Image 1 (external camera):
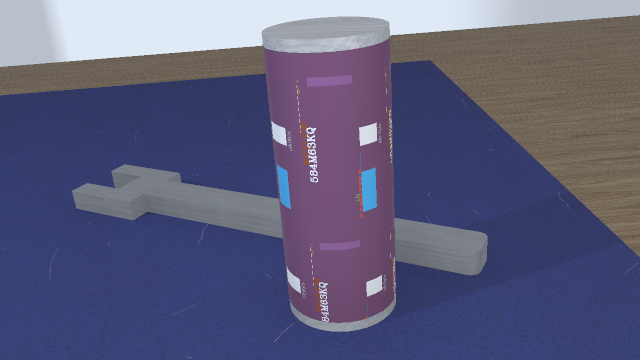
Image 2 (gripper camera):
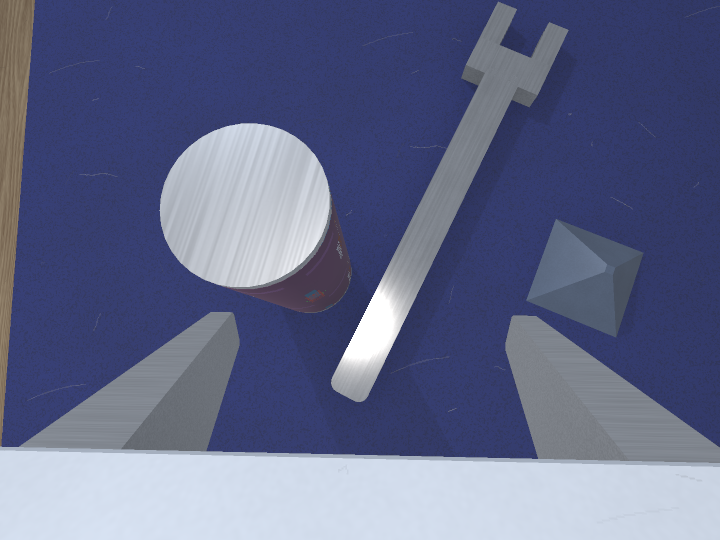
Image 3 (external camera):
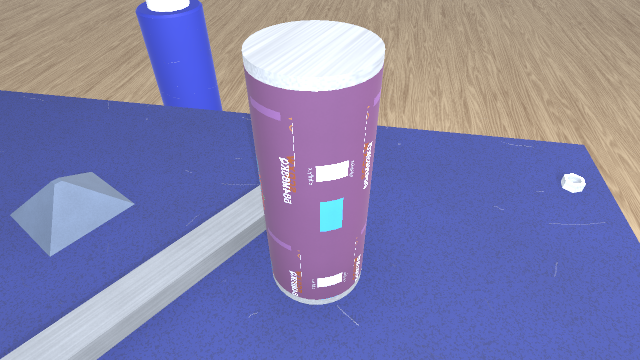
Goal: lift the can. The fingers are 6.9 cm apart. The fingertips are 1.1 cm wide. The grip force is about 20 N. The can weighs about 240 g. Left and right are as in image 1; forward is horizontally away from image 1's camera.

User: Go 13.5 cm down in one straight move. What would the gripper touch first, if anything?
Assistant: Nothing
